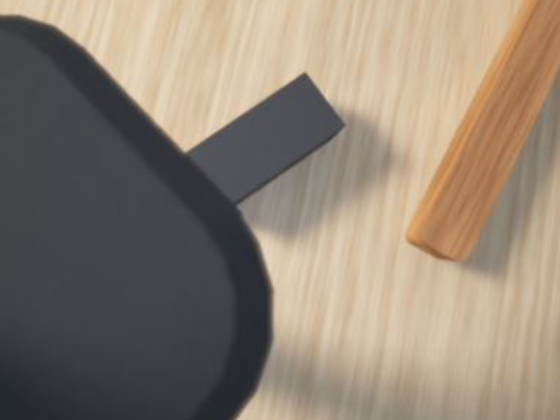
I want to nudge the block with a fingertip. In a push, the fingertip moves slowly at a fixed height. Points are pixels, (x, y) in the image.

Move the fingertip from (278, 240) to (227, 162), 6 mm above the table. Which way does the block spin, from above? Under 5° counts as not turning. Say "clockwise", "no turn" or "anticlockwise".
clockwise
